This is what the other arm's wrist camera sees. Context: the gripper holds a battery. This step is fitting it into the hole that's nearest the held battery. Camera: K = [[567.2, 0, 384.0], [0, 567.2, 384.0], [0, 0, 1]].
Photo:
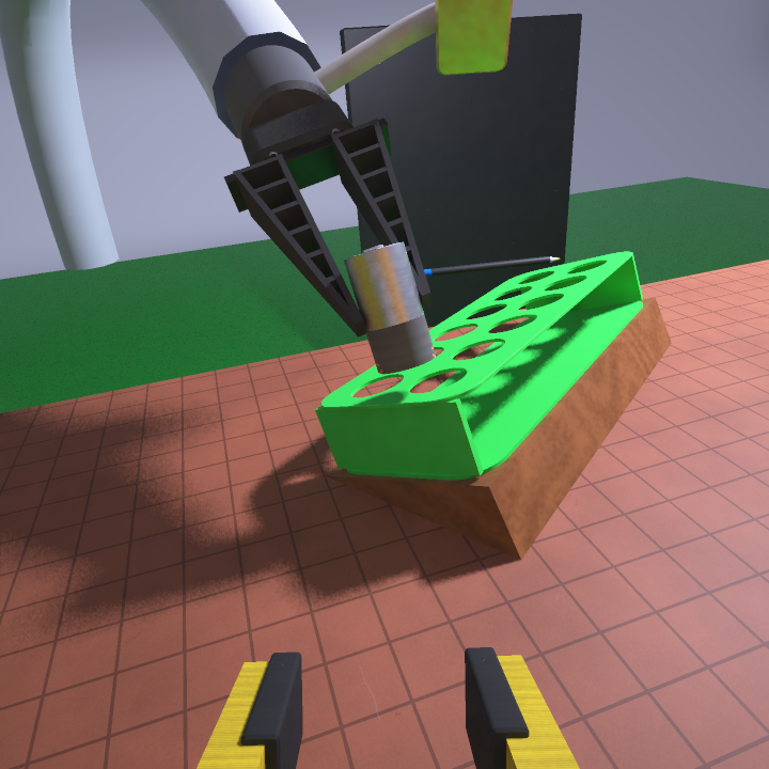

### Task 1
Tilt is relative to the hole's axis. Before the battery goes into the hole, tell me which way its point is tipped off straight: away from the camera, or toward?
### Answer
Toward
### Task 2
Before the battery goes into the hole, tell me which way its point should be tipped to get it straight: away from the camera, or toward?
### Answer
Away
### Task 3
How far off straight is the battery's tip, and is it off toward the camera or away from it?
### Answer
3.7°, toward the camera
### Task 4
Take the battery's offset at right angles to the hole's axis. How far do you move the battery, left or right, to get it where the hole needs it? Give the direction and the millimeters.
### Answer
10.3 mm right
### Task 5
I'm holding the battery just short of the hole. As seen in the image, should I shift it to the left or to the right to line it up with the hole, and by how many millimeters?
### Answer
To the right, 10.3 mm
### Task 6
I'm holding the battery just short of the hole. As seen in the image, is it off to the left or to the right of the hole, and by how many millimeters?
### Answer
To the left, 10.3 mm
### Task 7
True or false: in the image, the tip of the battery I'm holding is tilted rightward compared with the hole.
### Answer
False
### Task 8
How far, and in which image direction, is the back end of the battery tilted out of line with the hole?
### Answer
2.5° to the right
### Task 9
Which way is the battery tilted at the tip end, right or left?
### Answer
Left
